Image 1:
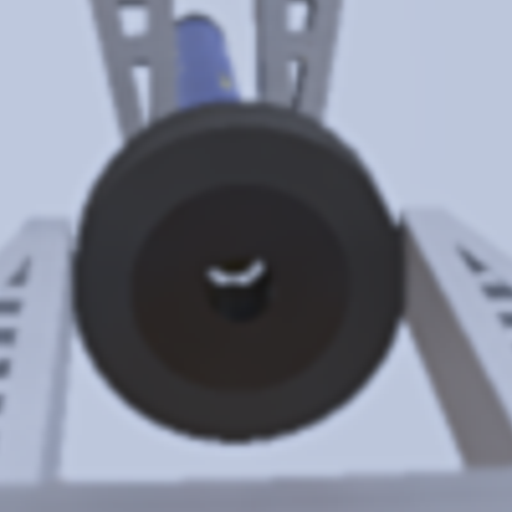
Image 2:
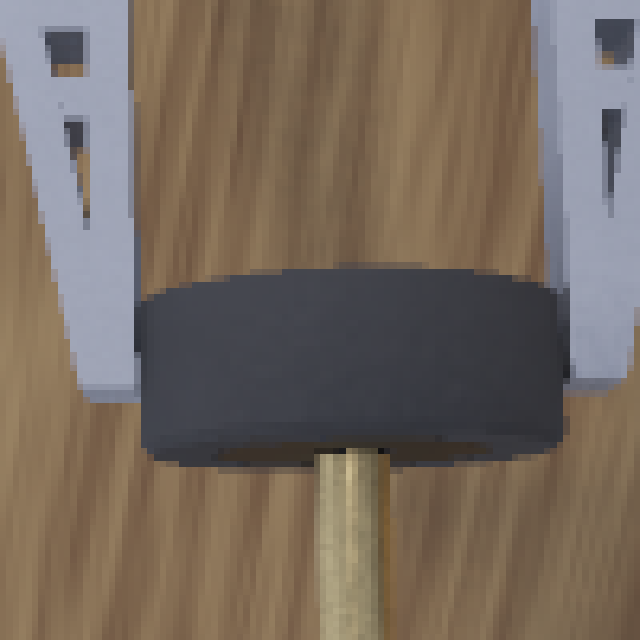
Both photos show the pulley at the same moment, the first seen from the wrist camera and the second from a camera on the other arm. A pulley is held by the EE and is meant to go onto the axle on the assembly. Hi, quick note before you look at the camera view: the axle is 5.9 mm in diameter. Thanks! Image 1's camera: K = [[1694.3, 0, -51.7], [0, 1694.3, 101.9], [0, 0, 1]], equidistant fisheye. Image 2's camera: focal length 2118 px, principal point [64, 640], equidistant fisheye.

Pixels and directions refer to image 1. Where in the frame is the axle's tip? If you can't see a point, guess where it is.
[234, 252]
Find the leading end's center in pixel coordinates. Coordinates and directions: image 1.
[233, 252]
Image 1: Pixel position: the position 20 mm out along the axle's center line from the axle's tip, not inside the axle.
[246, 319]
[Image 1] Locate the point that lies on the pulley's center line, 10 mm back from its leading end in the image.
[239, 285]
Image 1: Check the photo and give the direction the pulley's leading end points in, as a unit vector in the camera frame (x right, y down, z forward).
[0.10, -0.23, 0.97]
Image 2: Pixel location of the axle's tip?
[352, 455]
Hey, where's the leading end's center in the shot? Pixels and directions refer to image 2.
[353, 452]
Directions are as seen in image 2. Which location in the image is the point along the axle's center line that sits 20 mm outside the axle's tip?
[344, 202]
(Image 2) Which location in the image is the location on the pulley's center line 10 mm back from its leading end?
[349, 325]
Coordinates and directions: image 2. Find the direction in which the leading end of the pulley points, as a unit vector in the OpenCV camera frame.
[0.02, 1.00, -0.01]
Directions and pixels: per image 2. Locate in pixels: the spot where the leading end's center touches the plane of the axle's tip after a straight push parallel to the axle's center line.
[353, 455]
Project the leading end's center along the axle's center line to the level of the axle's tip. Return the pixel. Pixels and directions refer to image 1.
[233, 251]
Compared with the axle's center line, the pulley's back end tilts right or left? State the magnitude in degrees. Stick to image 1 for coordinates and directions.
0°
